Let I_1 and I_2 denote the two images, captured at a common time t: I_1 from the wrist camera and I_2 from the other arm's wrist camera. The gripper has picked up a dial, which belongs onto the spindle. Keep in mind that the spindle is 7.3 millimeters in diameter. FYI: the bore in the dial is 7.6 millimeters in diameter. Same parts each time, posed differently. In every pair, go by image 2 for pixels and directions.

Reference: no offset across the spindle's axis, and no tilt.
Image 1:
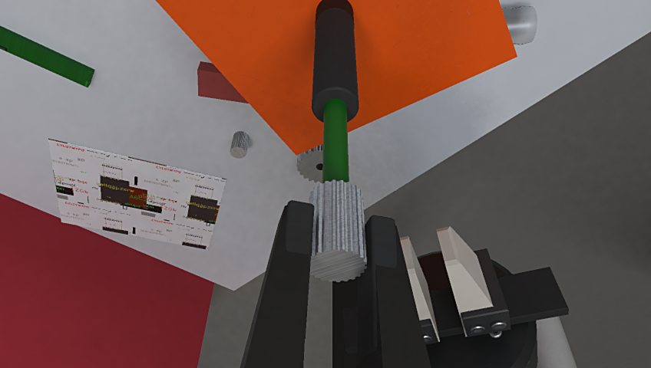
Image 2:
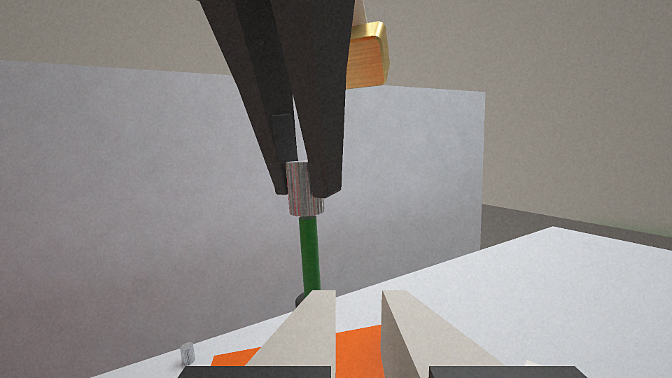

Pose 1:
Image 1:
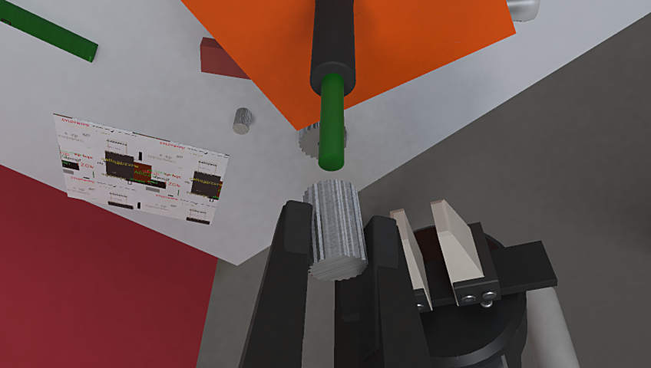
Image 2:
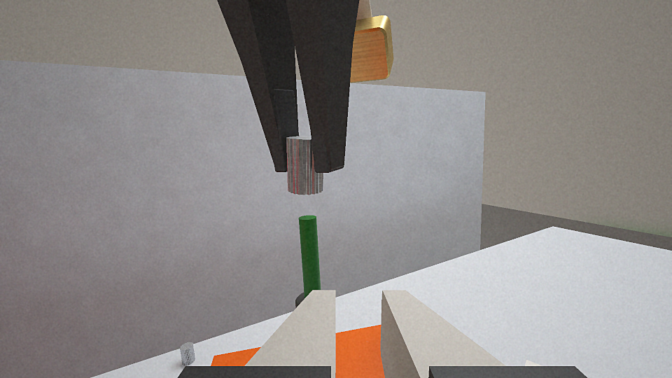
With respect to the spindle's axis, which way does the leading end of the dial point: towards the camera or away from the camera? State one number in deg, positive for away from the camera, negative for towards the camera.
+7
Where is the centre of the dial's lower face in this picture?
(305, 189)
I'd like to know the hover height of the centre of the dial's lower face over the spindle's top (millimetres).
11.5 mm

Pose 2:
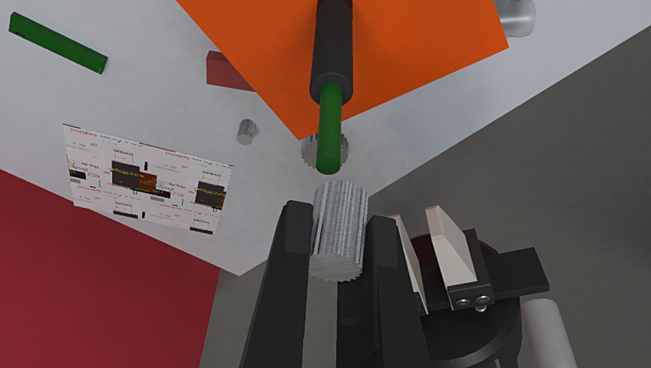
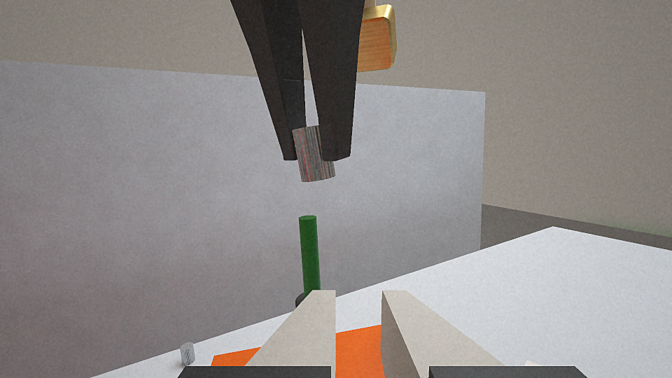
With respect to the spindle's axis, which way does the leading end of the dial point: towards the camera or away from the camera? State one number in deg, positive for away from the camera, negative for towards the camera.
+1
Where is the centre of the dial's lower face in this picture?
(318, 178)
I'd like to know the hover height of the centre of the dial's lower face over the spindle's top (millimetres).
15.6 mm
